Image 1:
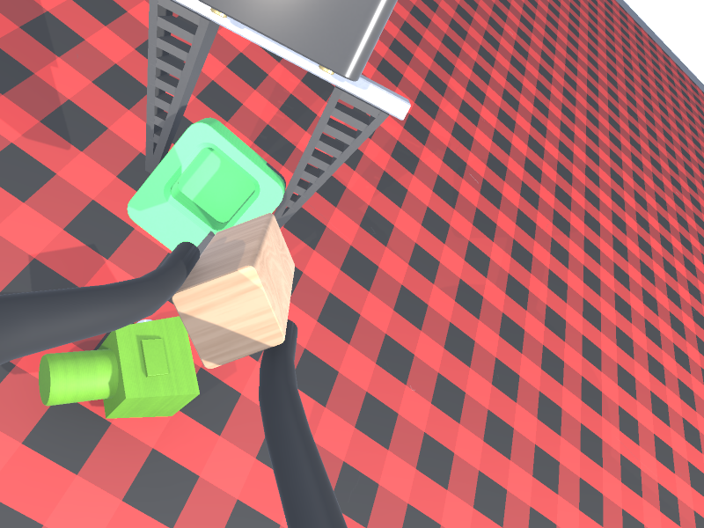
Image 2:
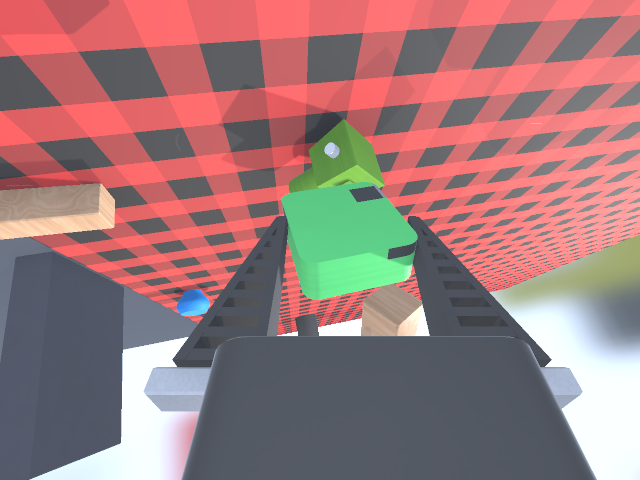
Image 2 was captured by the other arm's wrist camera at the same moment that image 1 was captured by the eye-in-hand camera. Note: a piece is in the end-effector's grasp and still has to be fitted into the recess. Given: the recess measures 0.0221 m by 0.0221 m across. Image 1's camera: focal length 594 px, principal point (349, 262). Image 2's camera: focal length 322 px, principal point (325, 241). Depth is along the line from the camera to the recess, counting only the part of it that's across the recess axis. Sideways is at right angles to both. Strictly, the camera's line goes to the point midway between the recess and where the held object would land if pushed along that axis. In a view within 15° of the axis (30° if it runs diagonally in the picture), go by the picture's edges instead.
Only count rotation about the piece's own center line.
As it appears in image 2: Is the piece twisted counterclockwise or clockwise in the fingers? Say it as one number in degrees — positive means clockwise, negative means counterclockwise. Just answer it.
-28
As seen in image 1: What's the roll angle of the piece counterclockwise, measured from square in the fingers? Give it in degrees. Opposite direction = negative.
-28
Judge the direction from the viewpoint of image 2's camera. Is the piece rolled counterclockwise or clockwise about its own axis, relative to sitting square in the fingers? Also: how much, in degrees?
28° counterclockwise
